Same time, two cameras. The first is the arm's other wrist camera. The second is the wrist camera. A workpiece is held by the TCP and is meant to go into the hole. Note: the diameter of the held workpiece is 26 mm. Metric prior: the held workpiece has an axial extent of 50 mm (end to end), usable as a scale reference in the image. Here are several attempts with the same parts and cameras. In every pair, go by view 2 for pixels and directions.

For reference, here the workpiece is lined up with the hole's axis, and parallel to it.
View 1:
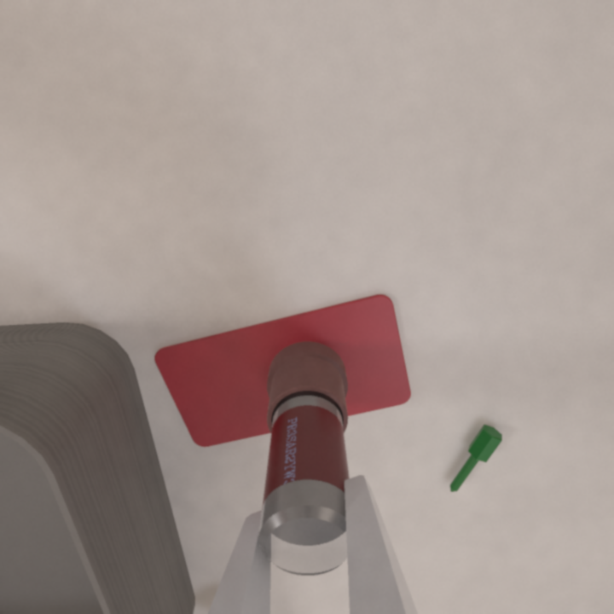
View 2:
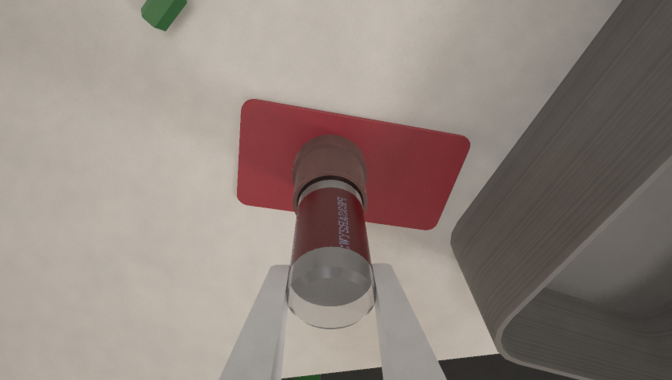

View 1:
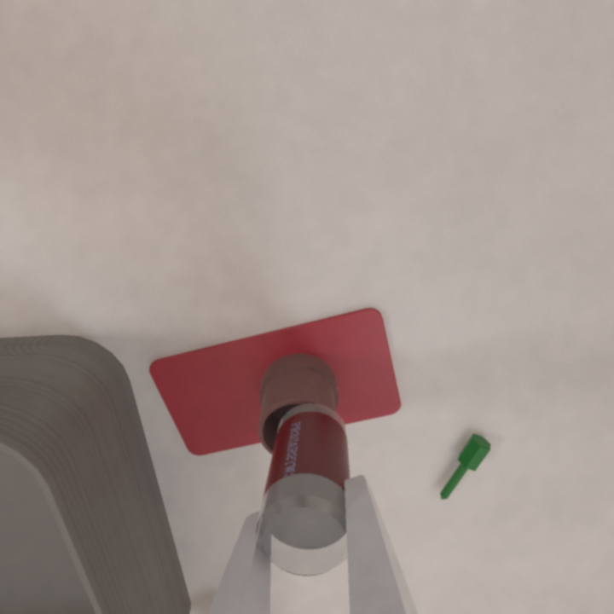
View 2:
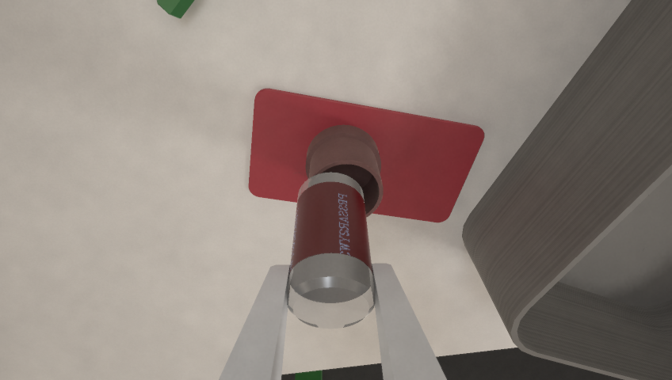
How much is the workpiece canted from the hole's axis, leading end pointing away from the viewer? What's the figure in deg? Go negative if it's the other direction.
-8

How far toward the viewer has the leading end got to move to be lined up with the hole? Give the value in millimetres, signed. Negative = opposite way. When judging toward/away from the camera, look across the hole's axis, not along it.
-1
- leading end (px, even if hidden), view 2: (330, 195)
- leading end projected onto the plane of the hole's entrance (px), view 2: (330, 192)
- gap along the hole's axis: 2 mm

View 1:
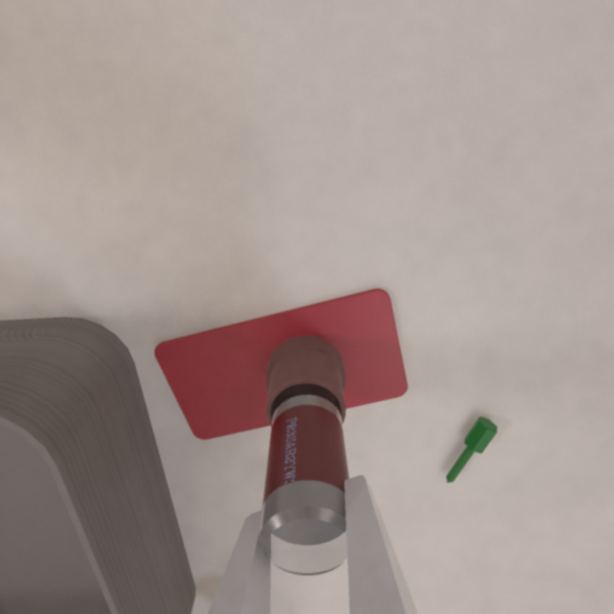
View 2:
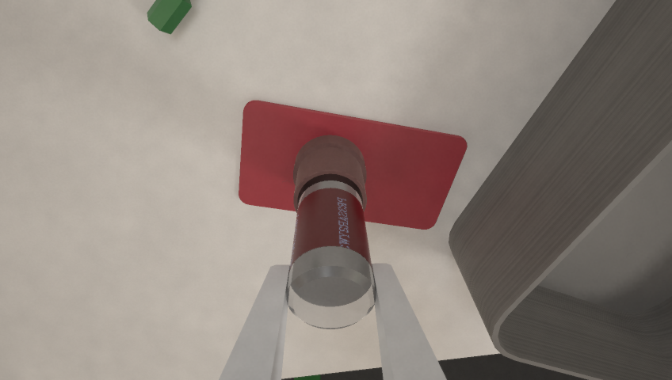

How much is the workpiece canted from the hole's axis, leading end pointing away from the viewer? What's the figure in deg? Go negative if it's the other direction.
0

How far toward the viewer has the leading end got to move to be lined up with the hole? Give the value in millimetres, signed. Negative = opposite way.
-1
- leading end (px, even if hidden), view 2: (330, 205)
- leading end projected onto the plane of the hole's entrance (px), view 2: (330, 201)
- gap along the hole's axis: 3 mm

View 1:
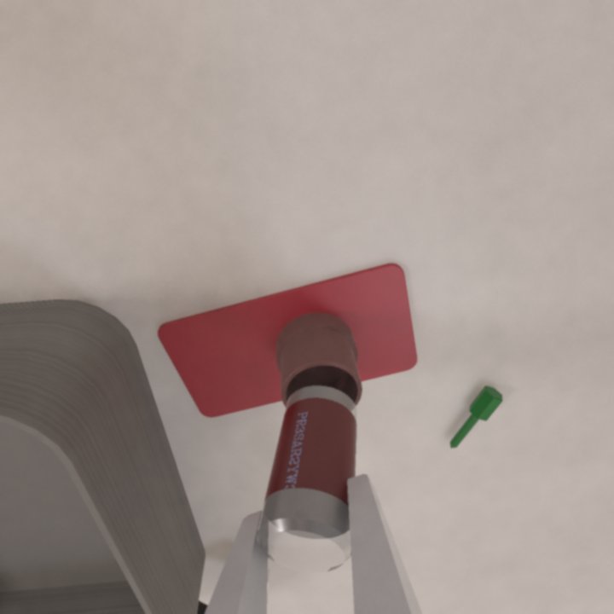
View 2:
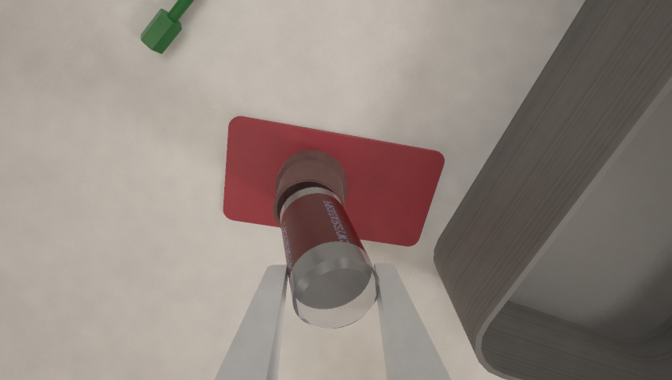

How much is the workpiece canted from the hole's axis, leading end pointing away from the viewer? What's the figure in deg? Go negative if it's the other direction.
0

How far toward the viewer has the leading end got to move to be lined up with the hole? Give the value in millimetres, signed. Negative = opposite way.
-2
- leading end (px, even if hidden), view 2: (311, 213)
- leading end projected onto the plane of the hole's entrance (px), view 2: (311, 207)
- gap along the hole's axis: 5 mm
